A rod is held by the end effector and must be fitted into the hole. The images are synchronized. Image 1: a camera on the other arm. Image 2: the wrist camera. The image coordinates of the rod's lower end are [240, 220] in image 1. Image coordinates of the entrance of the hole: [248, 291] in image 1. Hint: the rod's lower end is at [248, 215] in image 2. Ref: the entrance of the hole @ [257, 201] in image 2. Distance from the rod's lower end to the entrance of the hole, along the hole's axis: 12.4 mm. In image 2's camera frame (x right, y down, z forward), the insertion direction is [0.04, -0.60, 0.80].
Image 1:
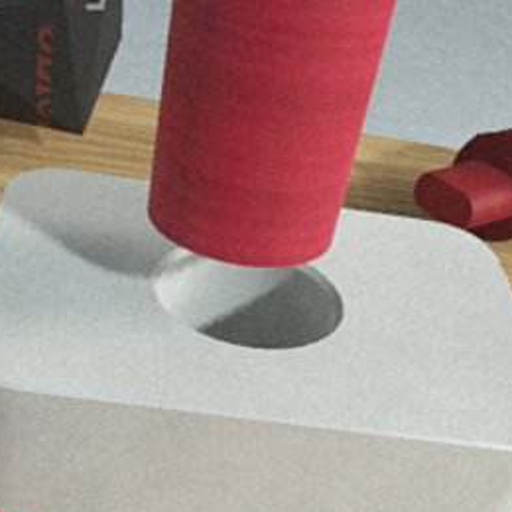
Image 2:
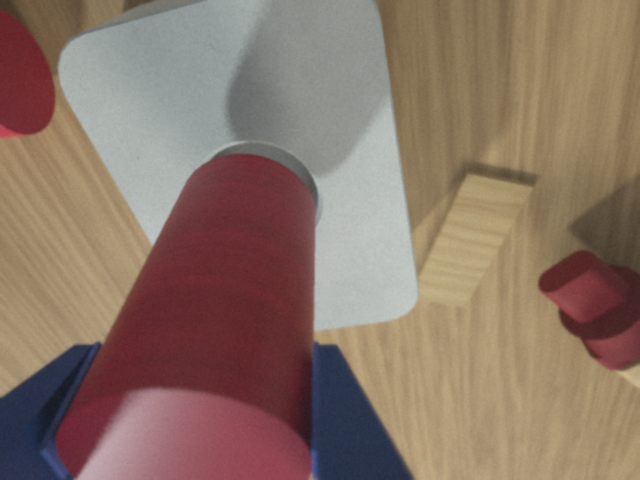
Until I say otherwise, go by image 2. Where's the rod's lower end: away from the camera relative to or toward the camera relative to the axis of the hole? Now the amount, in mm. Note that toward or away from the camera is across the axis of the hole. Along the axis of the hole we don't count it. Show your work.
Image 2: tip at [248, 215], hole at [257, 201]
Image 1: tip at [240, 220], hole at [248, 291]
Let g be the gap along the axis, d the offset away from image 2's camera, and s the offset to the right in image 2
s ≈ -1.2 mm
In image 2 it looks 3.8 mm out along the axis: 0.55 g + 0.84 d + 0.01 s = 3.8
In image 1 it looks 10.9 mm out along the axis: 0.86 g - 0.2 d + 0.47 s = 10.9
Solving: g = 12.5 mm, d = -3.6 mm
Answer: 3.6 mm toward
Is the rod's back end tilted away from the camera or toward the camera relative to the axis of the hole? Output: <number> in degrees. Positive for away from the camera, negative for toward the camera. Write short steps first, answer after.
If it were straight, the rod would be seen about 35° from end-on
It's seen about 34° from end-on
Its back end leans 35 - 34 = 1° toward the camera, so its tip points away from the camera
Answer: -1
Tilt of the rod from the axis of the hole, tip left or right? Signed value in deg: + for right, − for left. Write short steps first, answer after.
Tip at [248, 215]
50 mm back along its center line: [200, 413]
If it were straight, that would be at [188, 416]
The difference has a component of 11.0 px right
At about 7.37 px/mm, that's 11.0 / 7.37 = 1.5 mm
Its back end leans asin(1.5 / 50) = 2° that way, so its tip points left
Answer: -2
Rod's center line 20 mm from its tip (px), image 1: [263, 98]
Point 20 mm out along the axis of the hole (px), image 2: [244, 249]
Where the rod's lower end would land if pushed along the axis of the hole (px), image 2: [256, 188]
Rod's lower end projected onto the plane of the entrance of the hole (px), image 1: [227, 285]
